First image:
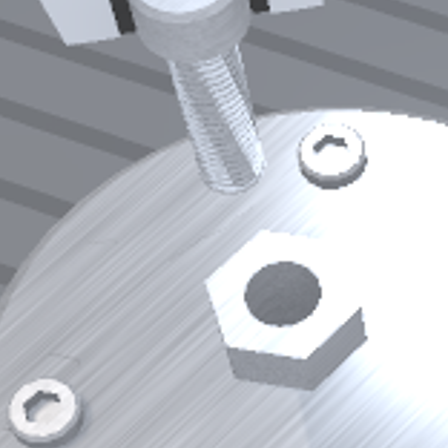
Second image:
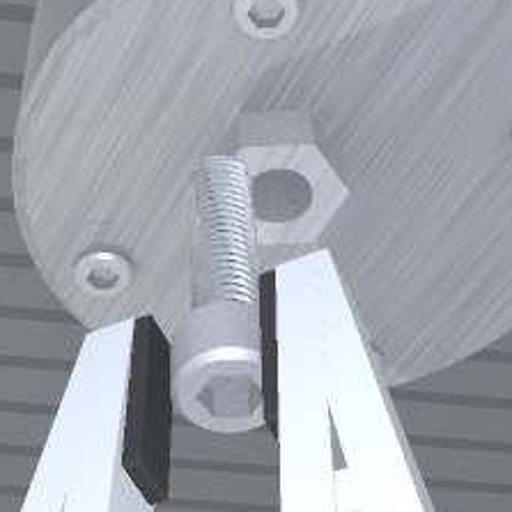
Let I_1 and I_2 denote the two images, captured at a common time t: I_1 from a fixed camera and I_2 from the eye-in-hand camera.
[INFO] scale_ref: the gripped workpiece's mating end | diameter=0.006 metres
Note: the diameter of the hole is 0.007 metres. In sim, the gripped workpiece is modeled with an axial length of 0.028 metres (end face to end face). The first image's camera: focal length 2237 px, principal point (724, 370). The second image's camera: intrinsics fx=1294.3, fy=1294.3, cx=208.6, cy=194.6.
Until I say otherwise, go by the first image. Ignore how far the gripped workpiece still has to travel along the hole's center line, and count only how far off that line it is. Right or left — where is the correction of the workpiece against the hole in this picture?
Right

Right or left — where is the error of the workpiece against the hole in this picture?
Left

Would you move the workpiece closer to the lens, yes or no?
Yes

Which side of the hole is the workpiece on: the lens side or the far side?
the far side
